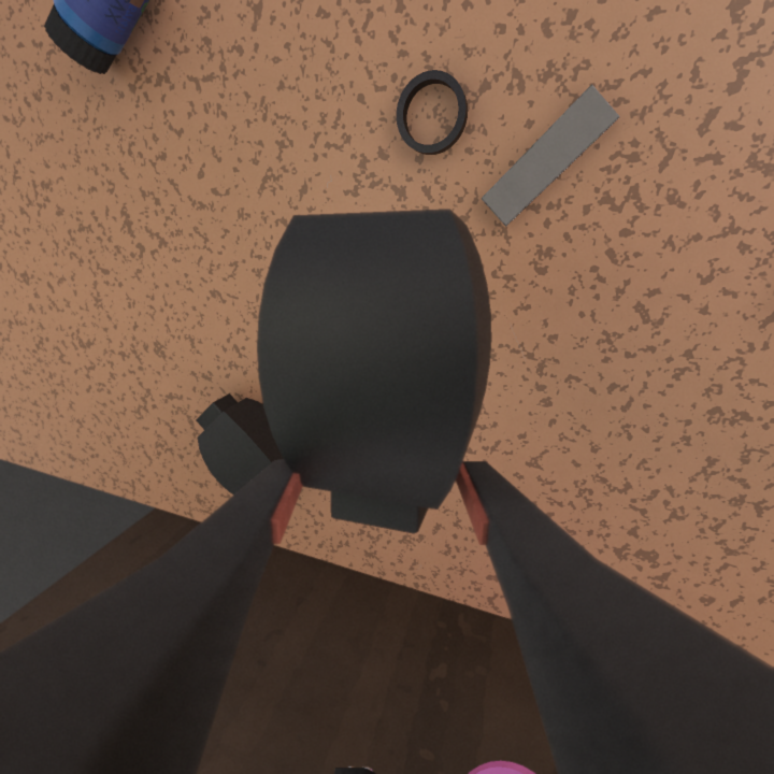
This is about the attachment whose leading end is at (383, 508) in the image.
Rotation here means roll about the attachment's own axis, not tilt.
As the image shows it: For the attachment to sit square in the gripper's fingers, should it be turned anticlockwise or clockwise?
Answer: Anticlockwise
